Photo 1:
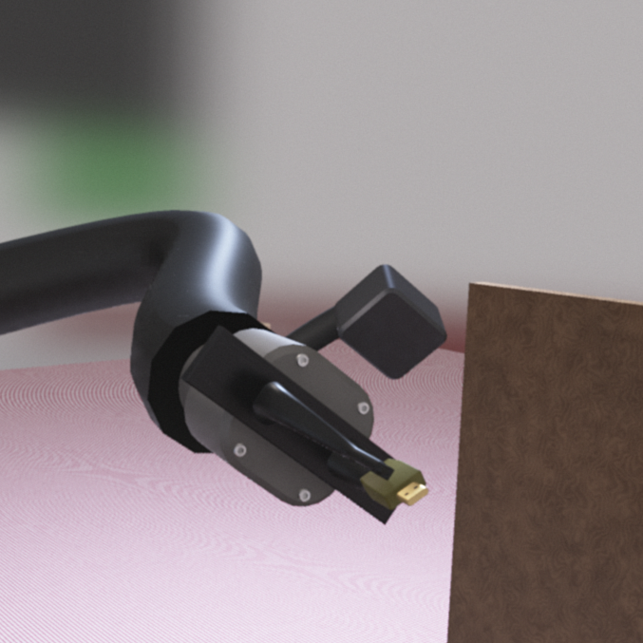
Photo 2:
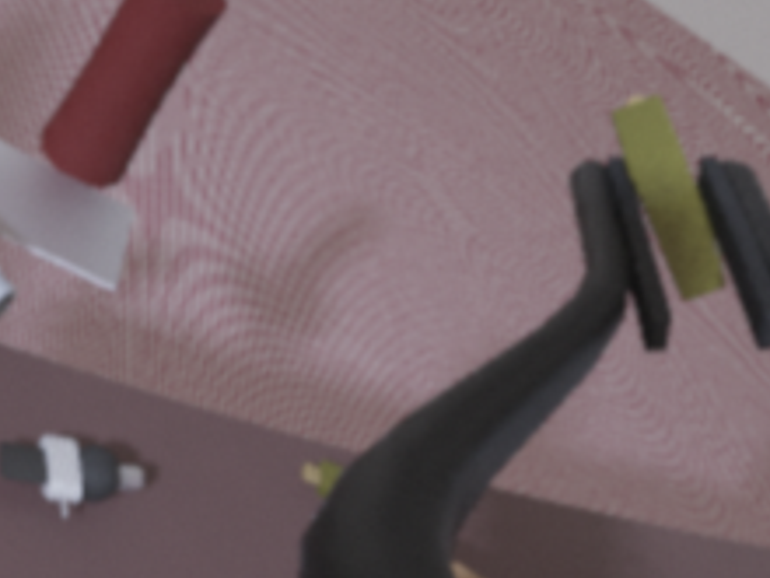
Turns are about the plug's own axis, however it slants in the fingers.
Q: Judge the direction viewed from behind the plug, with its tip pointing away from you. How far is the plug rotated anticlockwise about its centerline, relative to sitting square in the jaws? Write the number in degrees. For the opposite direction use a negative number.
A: +24.6
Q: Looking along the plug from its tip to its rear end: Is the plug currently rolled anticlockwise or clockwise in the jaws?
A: clockwise
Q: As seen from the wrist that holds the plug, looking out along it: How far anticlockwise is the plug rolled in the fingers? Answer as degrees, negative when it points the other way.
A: +24.6
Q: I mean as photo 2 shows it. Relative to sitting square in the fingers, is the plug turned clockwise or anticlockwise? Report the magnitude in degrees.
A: anticlockwise, 24.6°
